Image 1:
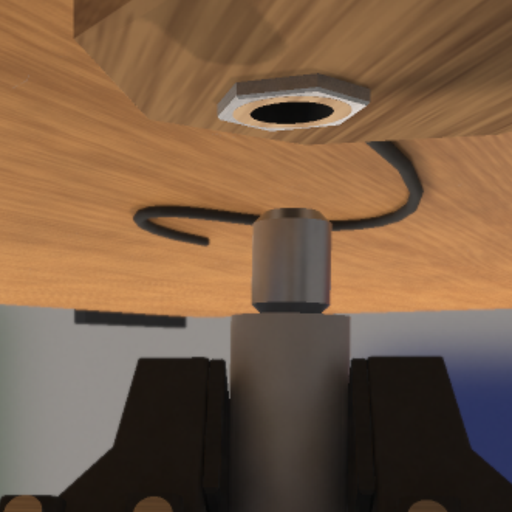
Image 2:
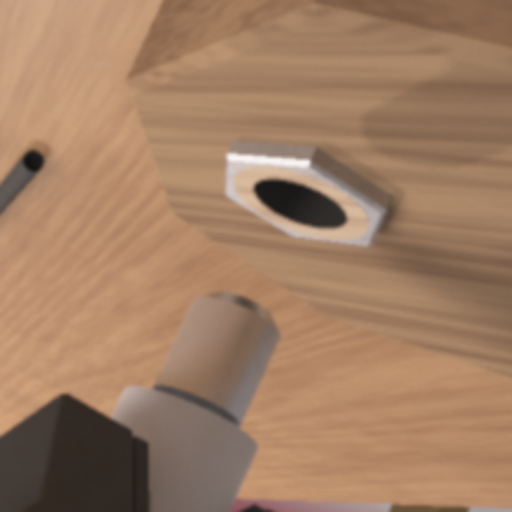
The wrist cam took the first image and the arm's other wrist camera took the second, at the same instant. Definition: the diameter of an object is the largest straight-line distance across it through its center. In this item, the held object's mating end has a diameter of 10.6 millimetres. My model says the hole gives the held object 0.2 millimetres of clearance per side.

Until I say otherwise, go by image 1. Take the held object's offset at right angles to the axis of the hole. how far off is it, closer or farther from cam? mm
farther, 1.9 mm
